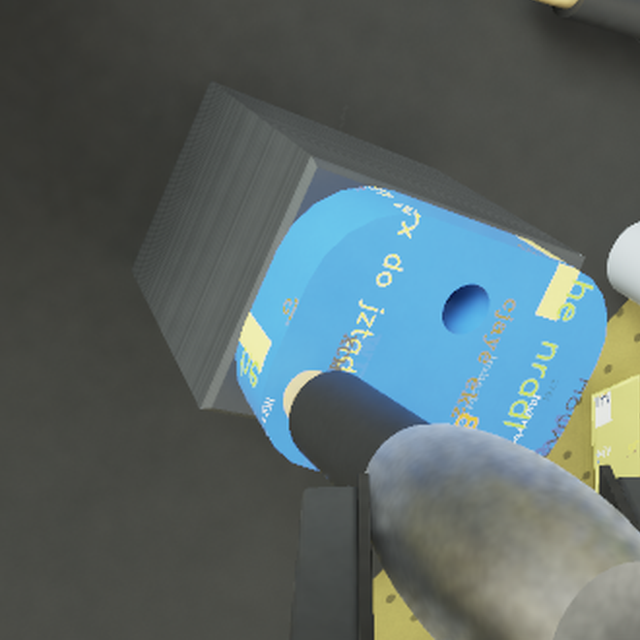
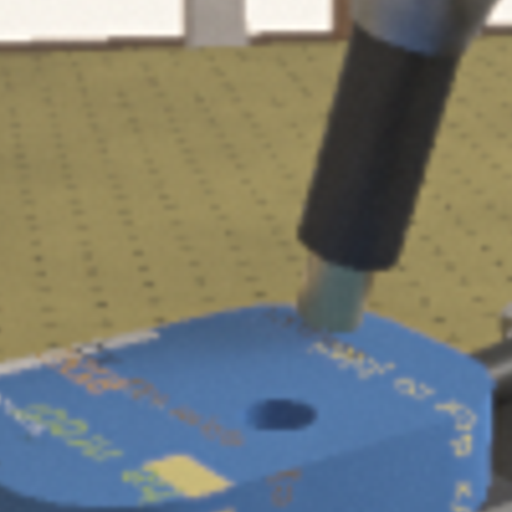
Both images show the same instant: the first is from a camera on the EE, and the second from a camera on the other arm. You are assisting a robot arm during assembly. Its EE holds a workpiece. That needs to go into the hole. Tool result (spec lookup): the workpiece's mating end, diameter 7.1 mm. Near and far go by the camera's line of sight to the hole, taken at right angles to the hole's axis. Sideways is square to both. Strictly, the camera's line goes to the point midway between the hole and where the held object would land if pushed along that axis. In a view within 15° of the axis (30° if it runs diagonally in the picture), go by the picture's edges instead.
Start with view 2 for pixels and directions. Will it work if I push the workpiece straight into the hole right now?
Not yet. Swing the workpiece's back end 15° left and 6° farther from the camera, pivoting on its tip. Move the workpiece 4.8 mm left and 23.4 mm closer to the camera. Then push it straight in.
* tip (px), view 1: x=309, y=397
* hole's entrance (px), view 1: x=466, y=309
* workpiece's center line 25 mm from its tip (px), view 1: x=393, y=466
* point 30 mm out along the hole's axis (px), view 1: x=617, y=434
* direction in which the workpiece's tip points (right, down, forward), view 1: [-0.38, -0.03, 0.92]
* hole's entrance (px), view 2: x=278, y=415
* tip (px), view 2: x=327, y=316
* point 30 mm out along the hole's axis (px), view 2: x=273, y=80
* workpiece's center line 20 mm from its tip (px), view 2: x=380, y=134
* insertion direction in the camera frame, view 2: [-0.01, 0.89, 0.46]
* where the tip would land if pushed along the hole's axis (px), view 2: x=327, y=326
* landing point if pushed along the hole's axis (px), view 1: x=306, y=393
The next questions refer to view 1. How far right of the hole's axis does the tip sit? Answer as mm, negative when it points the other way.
-22.3
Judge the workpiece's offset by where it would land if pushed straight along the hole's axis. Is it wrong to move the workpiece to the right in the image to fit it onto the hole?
No
